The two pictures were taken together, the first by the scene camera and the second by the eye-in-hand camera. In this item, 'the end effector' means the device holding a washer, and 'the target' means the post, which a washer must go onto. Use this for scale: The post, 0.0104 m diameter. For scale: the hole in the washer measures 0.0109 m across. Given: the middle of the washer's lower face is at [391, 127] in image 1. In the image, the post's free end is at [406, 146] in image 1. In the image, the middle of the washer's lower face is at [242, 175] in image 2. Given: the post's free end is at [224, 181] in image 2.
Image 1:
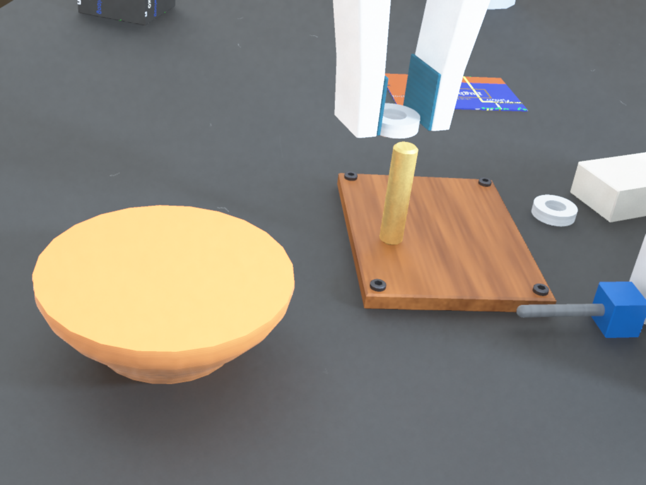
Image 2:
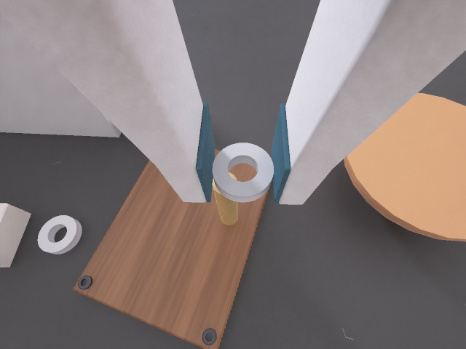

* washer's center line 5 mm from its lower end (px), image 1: [393, 115]
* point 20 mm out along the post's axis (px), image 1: [413, 101]
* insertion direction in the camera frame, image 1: [-0.10, 0.84, 0.53]
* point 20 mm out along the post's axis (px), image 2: [221, 155]
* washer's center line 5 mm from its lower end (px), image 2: [242, 169]
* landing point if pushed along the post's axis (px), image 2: [242, 185]
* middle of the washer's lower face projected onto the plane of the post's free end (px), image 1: [388, 146]
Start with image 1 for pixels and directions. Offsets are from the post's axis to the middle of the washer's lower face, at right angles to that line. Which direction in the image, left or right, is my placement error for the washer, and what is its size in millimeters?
Left, 7 mm
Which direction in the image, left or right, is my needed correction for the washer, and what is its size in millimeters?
Right, 7 mm
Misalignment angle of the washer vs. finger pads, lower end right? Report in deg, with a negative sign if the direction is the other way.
0
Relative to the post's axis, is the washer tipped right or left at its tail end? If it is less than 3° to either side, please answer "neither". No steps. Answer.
neither
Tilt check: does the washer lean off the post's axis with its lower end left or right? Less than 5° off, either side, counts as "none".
none
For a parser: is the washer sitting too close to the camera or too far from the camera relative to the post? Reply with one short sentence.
It is too close to the camera.
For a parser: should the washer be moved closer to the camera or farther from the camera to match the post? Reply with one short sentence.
It should be moved farther from the camera.
